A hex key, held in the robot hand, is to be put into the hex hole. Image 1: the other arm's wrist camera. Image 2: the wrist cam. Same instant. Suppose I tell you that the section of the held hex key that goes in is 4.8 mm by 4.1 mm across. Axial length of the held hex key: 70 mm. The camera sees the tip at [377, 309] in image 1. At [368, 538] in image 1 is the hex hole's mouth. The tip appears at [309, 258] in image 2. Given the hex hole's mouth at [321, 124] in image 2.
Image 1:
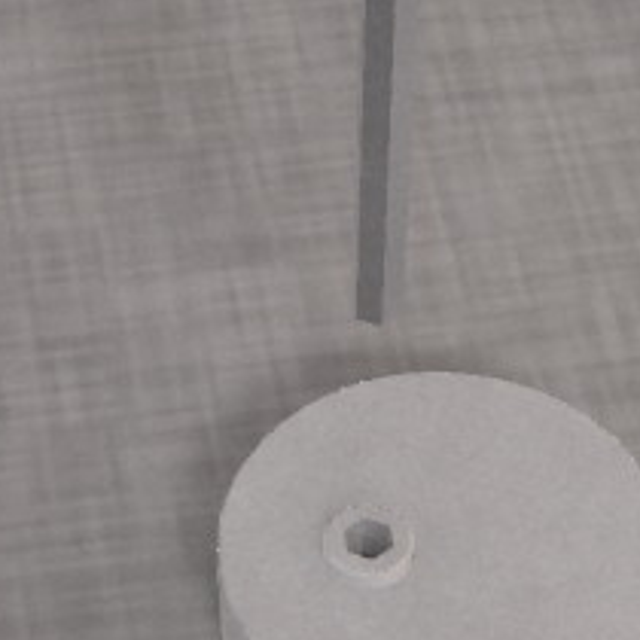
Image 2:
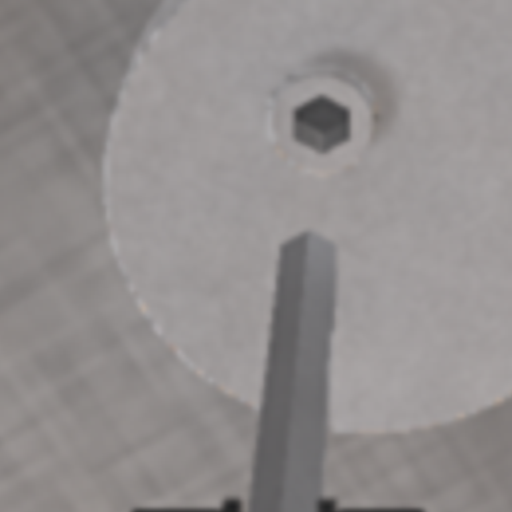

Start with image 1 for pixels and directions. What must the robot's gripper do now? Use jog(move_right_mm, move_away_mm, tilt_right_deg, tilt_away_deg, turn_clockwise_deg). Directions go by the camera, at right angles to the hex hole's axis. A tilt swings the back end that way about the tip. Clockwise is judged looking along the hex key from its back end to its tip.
jog(0.0, 0.0, 0, 0, 0)

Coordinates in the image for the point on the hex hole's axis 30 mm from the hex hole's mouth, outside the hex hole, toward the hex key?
[376, 325]

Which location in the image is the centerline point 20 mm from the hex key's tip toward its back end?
[383, 132]

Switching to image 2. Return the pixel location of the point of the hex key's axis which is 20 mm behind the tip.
[299, 366]

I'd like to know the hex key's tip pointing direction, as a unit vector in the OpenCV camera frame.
[0.00, -0.37, 0.93]

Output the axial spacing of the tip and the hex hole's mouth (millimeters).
32.0

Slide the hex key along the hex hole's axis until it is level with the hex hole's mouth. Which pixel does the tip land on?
[321, 123]

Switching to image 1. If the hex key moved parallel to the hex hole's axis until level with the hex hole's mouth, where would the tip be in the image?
[368, 538]
